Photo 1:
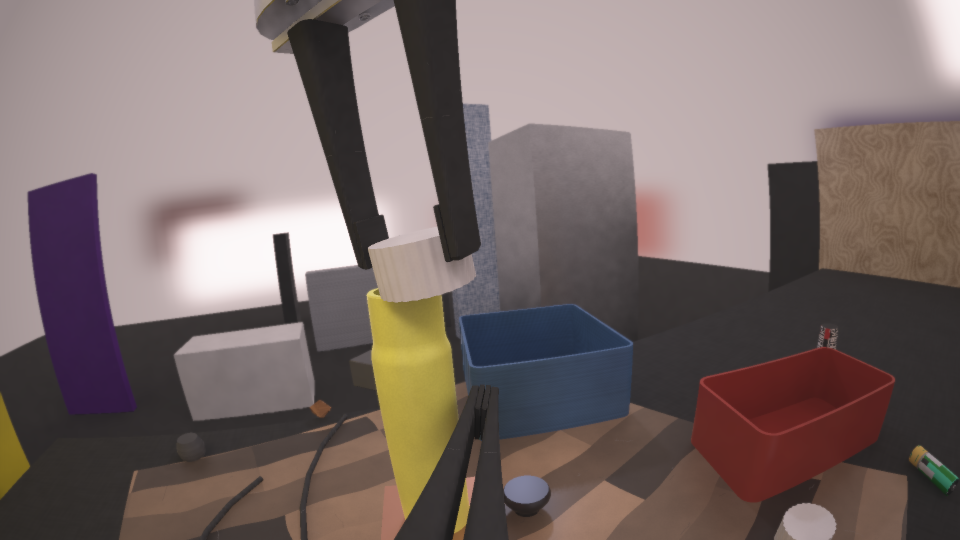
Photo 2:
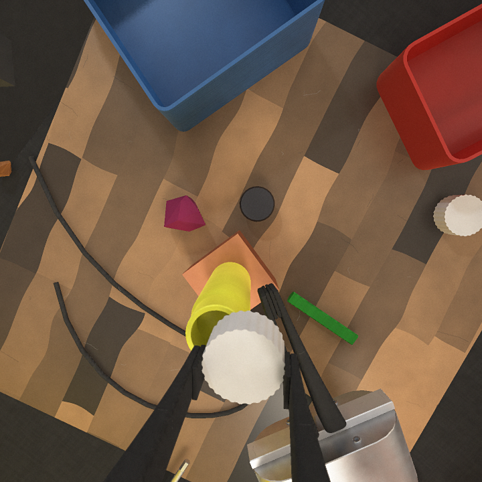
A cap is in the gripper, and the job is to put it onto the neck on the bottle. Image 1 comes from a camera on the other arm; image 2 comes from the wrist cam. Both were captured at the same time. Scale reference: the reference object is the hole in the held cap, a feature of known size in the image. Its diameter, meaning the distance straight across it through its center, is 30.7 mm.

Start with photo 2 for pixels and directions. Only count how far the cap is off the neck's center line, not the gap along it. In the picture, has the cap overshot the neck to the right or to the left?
It has overshot to the right.
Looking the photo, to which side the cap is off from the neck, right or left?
Right
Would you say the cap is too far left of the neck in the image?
No
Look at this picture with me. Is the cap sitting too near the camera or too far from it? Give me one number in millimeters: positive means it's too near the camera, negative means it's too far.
-2 mm
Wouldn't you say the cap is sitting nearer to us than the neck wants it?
No
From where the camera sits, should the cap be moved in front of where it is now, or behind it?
in front
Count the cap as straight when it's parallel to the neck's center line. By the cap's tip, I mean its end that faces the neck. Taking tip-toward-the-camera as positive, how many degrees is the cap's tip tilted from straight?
8 degrees
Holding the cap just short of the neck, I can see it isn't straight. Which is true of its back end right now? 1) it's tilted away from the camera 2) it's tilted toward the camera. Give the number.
1
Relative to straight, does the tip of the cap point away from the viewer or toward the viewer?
toward
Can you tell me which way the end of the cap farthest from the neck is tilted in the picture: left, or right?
Left
